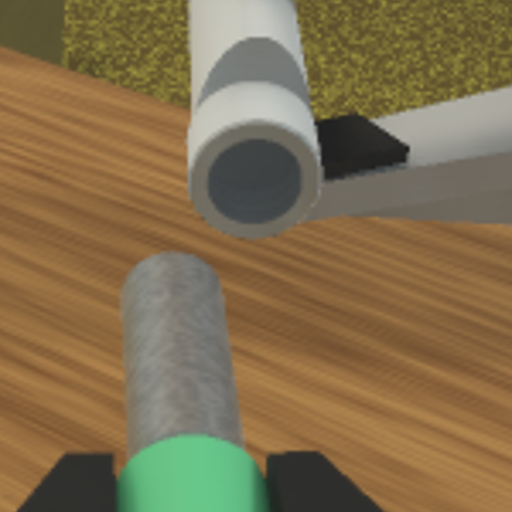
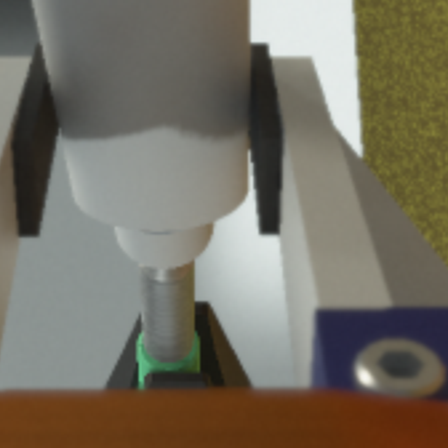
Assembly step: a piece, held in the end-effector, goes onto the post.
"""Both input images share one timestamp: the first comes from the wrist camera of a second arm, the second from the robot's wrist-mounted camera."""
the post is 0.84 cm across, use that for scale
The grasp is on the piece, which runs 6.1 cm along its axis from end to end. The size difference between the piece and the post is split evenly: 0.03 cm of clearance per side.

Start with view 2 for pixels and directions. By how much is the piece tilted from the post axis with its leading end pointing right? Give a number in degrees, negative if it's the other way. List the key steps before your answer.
Leading end at (164, 226)
30 mm back along its center line: (151, 87)
If it were straight, that would be at (161, 76)
The difference has a component of 10.4 px left
At about 9.11 px/mm, that's 10.4 / 9.11 = 1.1 mm
Its rear end leans asin(1.1 / 30) = 2° that way, so its leading end points right
=> 2
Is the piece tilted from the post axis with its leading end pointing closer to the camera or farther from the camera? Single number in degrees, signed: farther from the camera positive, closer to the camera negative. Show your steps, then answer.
Leading end at (164, 226)
30 mm back along its center line: (151, 87)
If it were straight, that would be at (161, 76)
The difference has a component of 10.1 px closer to the camera
At about 6.99 px/mm, that's 10.1 / 6.99 = 1.4 mm
Its rear end leans asin(1.4 / 30) = 3° that way, so its leading end points farther from the camera
=> 3
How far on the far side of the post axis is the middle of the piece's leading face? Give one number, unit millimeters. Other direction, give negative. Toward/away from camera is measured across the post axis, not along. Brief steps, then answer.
View 2: leading end at (164, 226), post at (166, 251)
View 1: leading end at (254, 182), post at (170, 287)
Let g be the gap along the axis, d the offset away from view 2's camera, and s the offset to the right in view 2
s ≈ -0.1 mm
In view 2 it looks 3.3 mm out along the axis: 0.53 g + 0.85 d = 3.3
In view 1 it looks 8.8 mm across the axis (right is positive): -0.99 d - 0.14 s = 8.8
Solving: g = 20.5 mm, d = -8.9 mm
=> -8.9
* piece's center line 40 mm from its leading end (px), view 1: (241, 21)
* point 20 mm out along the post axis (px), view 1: (161, 184)
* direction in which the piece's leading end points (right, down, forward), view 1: [-0.07, 0.61, -0.79]
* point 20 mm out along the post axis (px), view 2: (164, 172)
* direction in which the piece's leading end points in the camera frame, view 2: [0.03, 0.60, 0.80]
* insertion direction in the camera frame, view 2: [-0.01, 0.63, 0.77]
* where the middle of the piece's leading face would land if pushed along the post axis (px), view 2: (166, 304)
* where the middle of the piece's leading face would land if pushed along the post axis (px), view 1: (276, 287)
